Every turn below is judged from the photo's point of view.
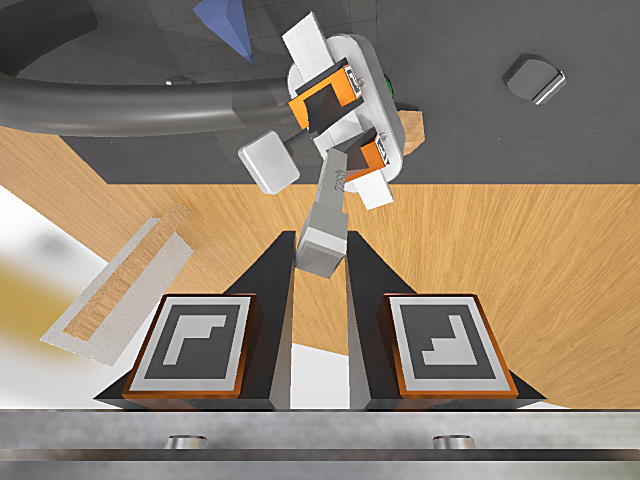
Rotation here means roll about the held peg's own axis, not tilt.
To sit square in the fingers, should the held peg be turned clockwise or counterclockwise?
Counterclockwise
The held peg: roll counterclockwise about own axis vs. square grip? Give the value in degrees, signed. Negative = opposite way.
-21
